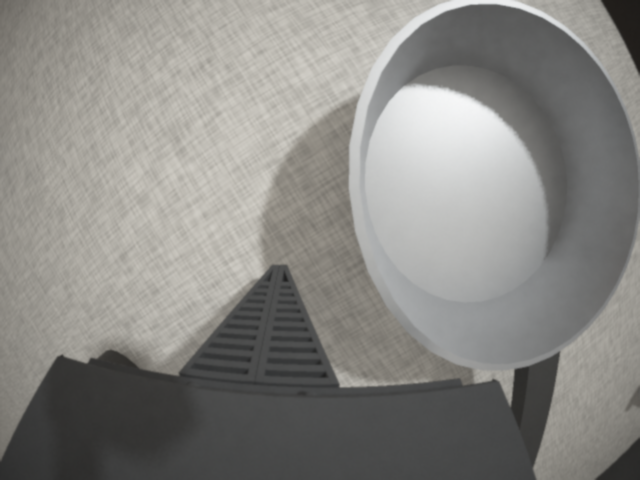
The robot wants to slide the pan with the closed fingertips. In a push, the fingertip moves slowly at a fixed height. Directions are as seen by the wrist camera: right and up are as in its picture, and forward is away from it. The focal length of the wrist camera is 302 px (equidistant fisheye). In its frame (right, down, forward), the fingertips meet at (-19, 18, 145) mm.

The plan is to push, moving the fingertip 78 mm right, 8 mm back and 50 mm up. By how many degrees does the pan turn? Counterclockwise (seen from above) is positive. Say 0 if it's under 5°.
-10

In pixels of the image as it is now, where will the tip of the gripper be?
(441, 174)

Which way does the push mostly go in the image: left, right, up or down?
right

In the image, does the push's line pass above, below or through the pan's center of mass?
Above it

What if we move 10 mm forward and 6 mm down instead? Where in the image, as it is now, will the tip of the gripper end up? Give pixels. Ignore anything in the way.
(283, 286)
